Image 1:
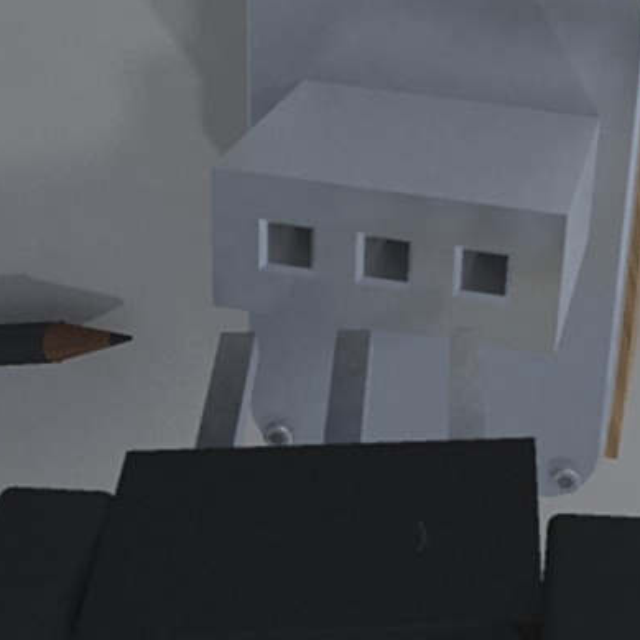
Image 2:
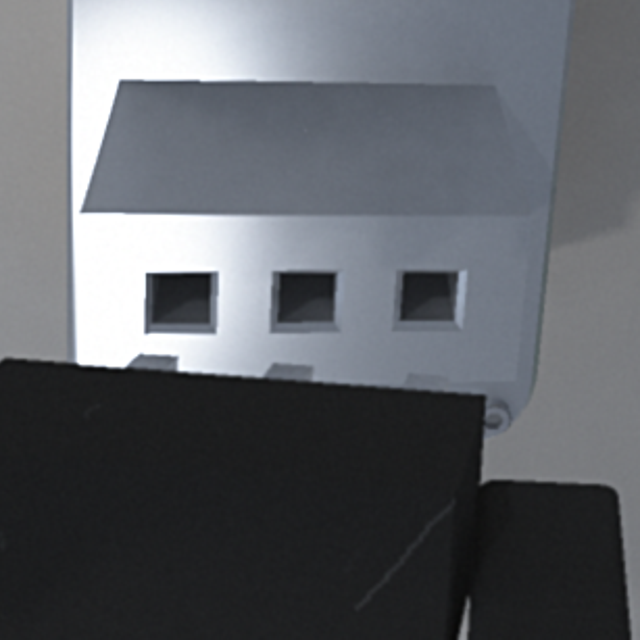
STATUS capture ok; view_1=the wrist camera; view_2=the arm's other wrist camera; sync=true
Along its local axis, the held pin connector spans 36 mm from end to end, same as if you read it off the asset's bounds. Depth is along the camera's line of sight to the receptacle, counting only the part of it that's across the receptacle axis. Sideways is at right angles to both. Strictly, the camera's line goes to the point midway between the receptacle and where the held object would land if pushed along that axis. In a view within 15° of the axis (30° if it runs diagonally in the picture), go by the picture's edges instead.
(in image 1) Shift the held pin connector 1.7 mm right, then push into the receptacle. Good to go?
Not yet. That move goes the wrong way. Tilt the held pin connector's back end 19.0° left and 9.7° closer to the camera, pivoting on its leading end. Shift the held pin connector 1.7 mm left. Then slide it straight in.
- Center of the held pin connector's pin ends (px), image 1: [355, 340]
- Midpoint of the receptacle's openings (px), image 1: [384, 262]
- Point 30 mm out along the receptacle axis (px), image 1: [291, 412]
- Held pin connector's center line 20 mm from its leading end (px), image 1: [337, 507]
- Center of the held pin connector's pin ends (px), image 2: [292, 384]
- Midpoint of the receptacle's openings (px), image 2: [307, 301]
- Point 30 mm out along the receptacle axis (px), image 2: [306, 513]
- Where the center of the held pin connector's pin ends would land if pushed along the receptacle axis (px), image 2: [293, 290]
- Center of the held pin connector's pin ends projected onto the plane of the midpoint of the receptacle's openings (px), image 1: [395, 272]
